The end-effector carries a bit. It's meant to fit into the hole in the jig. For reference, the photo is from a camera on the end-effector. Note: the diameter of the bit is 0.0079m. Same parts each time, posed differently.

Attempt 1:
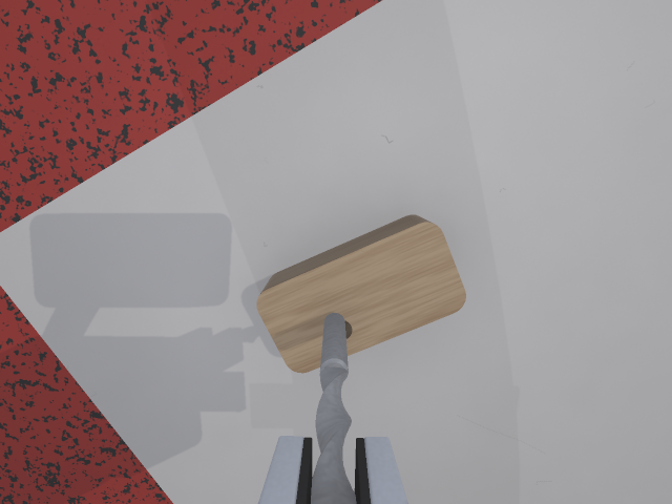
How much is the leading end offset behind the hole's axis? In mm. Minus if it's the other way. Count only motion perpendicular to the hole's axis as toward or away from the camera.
-4
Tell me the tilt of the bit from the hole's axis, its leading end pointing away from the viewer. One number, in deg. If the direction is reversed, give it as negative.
2
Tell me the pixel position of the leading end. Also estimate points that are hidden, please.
(334, 321)
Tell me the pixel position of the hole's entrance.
(341, 330)
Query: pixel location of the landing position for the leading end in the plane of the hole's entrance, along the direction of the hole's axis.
(334, 319)

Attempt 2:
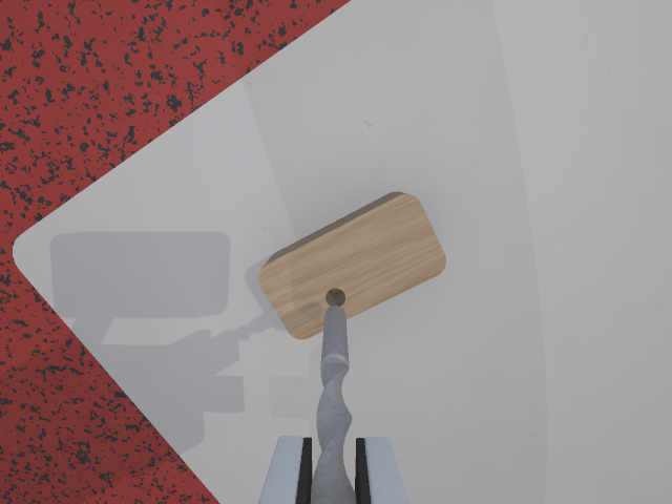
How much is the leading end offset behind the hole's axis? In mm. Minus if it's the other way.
0
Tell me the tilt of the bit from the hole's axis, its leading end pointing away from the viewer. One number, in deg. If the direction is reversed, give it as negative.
0
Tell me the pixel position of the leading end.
(335, 314)
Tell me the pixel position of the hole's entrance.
(335, 297)
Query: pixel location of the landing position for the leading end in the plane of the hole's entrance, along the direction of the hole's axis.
(335, 297)

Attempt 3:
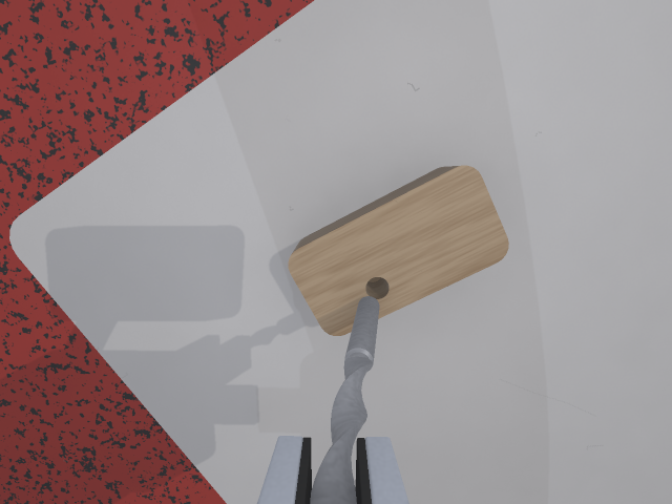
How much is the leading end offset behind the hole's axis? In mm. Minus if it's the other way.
5
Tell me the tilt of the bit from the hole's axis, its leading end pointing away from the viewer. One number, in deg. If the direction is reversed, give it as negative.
-1
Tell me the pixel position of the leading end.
(369, 305)
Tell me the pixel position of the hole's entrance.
(377, 288)
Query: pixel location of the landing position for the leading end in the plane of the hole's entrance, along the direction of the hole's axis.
(368, 304)

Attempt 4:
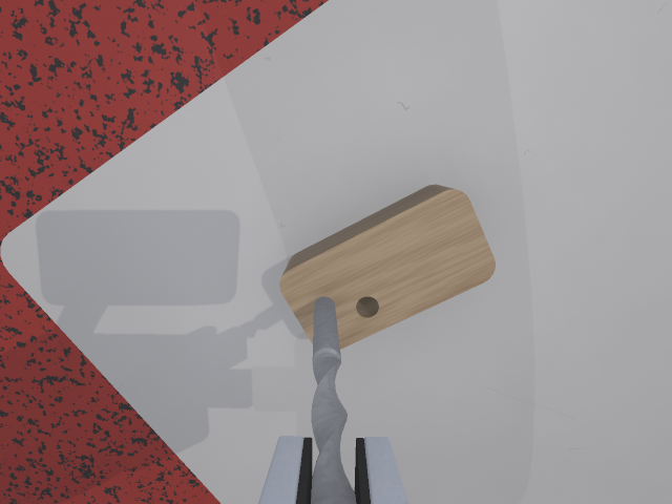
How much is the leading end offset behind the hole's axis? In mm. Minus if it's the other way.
-2
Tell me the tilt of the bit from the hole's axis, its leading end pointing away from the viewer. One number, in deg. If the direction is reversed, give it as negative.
-1
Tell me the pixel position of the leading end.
(324, 305)
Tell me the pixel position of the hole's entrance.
(367, 307)
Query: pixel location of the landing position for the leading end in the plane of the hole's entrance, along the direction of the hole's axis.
(324, 304)

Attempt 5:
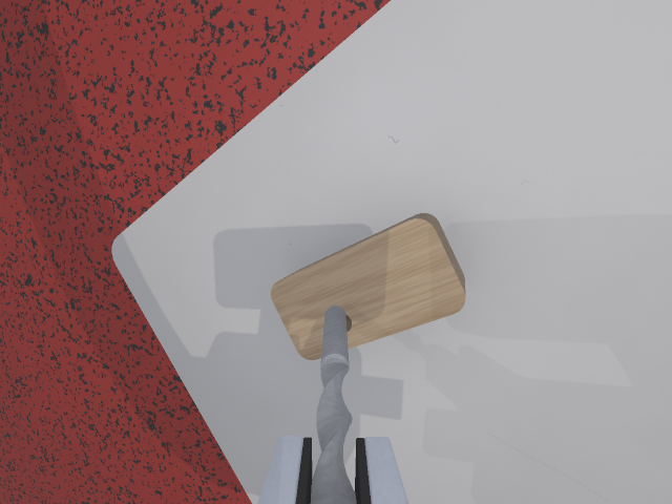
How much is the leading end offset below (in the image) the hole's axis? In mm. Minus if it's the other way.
-8
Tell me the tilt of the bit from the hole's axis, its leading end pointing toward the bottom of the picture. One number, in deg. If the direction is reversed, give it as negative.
-1
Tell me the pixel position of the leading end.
(335, 314)
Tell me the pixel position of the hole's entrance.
(341, 323)
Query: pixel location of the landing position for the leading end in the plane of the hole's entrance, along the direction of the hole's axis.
(343, 305)

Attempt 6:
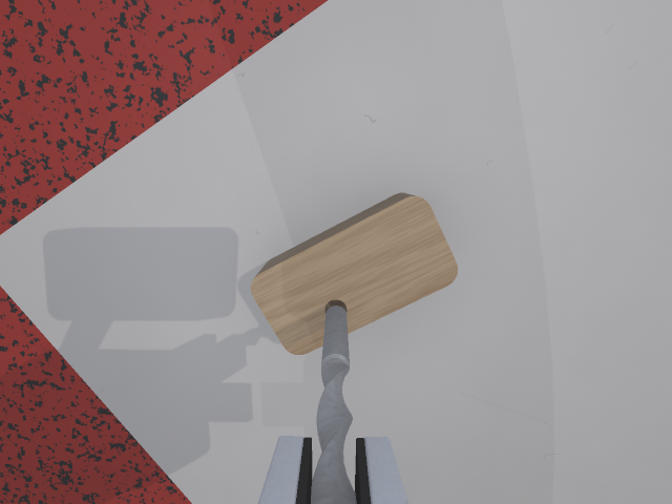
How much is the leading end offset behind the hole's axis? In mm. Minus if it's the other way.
0
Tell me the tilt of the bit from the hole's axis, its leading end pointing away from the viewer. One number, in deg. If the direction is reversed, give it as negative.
0
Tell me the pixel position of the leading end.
(336, 314)
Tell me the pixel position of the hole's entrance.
(335, 309)
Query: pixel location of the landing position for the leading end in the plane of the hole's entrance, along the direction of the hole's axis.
(336, 310)

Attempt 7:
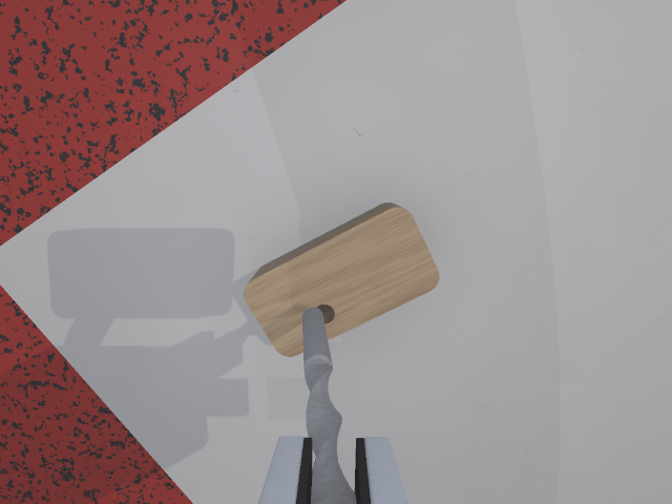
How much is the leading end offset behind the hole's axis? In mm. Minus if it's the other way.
-4
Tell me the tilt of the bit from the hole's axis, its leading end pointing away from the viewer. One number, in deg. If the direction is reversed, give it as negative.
1
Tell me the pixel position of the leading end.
(312, 316)
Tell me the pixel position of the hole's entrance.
(324, 314)
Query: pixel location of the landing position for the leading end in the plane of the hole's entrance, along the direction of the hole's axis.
(314, 304)

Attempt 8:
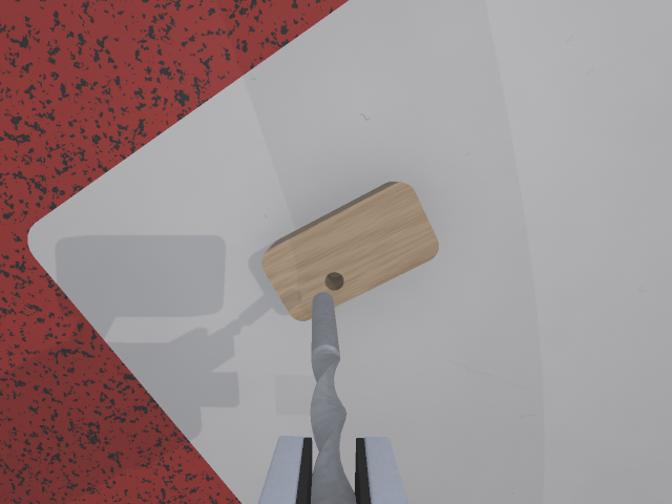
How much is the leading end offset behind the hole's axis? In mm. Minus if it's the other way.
-1
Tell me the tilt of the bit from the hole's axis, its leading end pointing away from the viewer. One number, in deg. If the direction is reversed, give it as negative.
-4
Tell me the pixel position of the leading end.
(322, 300)
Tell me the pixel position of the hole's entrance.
(334, 281)
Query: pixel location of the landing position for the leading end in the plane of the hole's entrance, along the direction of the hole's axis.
(325, 278)
